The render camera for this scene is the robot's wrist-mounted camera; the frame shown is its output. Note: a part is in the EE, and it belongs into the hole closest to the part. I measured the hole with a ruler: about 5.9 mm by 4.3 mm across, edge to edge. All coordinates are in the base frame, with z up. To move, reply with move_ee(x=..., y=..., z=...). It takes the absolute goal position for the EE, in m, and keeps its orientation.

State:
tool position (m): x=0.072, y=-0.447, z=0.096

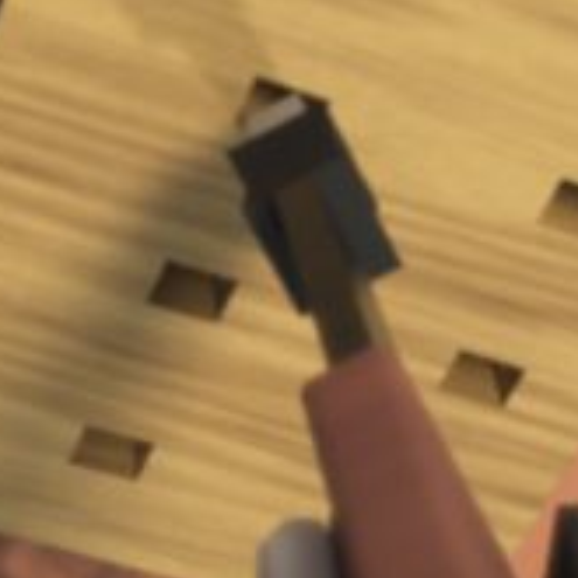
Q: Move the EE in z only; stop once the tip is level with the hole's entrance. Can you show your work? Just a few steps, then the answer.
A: Now at x=0.072, y=-0.447, z=0.096
Move by x=0.000, y=0.000, z=-0.004
x: 0.072 + 0.000 = 0.072
y: -0.447 + 0.000 = -0.447
z: 0.096 - 0.004 = 0.092
Final answer: move_ee(x=0.072, y=-0.447, z=0.092)
